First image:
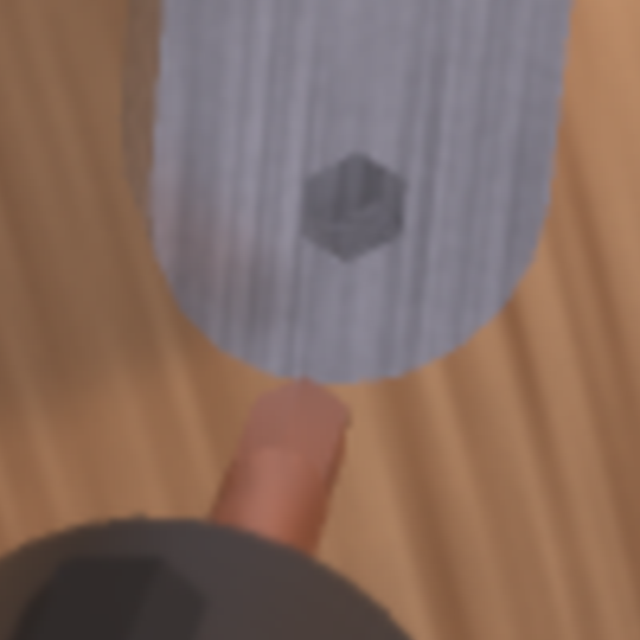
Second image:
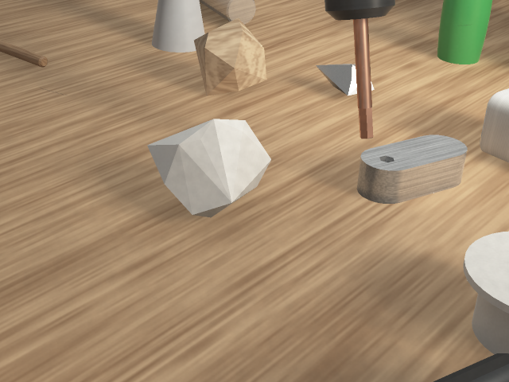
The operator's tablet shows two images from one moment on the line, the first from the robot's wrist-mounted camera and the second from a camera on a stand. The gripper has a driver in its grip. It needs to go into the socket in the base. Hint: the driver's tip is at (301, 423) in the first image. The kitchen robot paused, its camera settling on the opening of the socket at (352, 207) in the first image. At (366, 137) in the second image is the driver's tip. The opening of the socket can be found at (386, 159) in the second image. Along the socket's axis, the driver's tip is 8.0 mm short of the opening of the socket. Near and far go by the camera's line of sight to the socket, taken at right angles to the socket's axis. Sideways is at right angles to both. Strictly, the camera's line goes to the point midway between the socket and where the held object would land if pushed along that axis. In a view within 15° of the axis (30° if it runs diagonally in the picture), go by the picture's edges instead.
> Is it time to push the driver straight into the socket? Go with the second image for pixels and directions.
Not yet. Swing the driver's tail end 10° right and 12° to the near side, pivoting on its tip. Shift the driver 7.4 mm right and 2.7 mm to the far side. Then push it straight in.
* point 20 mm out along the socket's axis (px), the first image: (431, 356)
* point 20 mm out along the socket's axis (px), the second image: (394, 102)
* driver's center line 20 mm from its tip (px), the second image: (363, 76)
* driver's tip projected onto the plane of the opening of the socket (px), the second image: (363, 160)
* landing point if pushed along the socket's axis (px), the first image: (275, 362)
